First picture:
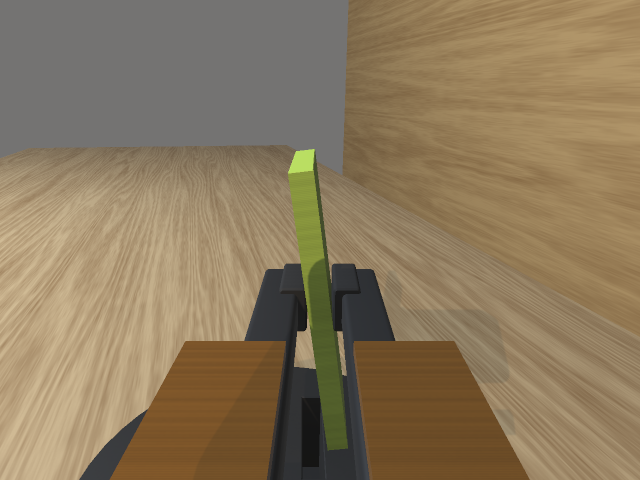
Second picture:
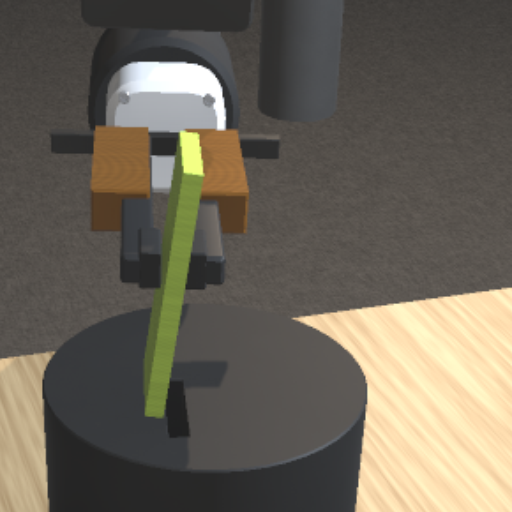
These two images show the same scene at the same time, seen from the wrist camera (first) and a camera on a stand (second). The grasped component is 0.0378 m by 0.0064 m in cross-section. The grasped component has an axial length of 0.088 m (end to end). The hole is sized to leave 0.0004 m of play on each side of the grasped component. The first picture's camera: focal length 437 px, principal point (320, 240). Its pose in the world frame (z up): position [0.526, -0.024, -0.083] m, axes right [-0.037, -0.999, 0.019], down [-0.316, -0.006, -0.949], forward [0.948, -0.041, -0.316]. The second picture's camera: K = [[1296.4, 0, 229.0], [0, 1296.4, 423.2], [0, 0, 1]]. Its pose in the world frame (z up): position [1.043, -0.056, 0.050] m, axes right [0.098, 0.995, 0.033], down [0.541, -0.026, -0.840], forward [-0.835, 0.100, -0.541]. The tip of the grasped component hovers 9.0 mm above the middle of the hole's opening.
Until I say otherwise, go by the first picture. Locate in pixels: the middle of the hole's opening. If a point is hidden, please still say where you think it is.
(312, 433)
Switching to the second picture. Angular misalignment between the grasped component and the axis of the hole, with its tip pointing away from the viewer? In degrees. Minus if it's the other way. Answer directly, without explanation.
-1
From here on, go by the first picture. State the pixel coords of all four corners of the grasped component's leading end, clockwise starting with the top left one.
(326, 375), (342, 373), (348, 448), (327, 450)
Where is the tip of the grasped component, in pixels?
(335, 407)
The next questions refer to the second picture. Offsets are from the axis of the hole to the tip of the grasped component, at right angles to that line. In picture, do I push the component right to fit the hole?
Yes
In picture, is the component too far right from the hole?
No
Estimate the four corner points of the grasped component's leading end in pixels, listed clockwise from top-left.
(143, 362), (161, 364), (163, 418), (144, 416)
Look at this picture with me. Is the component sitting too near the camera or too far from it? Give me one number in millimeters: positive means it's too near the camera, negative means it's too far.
+2.6 mm
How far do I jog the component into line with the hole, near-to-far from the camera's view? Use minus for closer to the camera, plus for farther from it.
+2.6 mm
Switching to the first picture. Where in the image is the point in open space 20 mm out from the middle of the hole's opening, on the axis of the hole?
(313, 385)
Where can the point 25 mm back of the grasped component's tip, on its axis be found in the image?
(327, 347)
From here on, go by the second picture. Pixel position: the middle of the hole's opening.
(175, 407)
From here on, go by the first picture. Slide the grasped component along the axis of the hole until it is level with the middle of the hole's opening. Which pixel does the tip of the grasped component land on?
(335, 428)
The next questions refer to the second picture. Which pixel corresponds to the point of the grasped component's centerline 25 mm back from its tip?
(163, 326)
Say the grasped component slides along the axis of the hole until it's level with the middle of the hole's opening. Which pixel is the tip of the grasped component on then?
(153, 410)
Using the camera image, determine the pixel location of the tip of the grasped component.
(153, 389)
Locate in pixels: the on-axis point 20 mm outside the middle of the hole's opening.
(176, 358)
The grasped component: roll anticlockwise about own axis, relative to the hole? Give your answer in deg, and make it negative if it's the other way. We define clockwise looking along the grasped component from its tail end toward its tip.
-2
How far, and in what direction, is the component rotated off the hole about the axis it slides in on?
2 degrees clockwise
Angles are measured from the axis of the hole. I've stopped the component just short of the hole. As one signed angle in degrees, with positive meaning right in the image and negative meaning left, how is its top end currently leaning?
8°
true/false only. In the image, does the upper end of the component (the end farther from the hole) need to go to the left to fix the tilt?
true
